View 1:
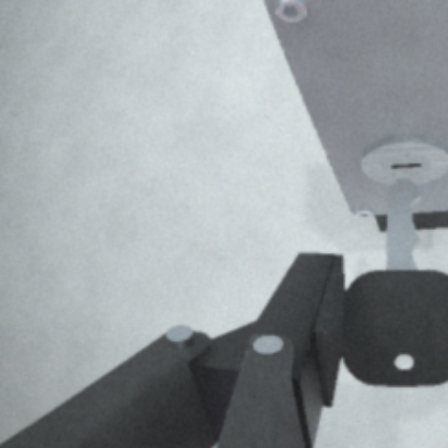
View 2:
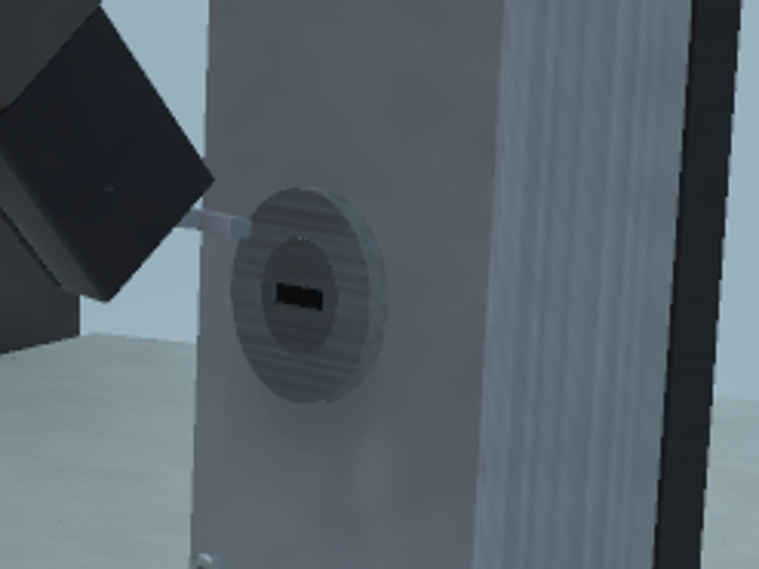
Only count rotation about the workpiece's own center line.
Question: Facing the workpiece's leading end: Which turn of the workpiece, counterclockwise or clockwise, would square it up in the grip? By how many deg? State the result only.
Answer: Counterclockwise, 1°
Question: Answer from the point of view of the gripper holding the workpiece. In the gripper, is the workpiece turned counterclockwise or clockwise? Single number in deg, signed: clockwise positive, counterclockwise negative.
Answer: -1
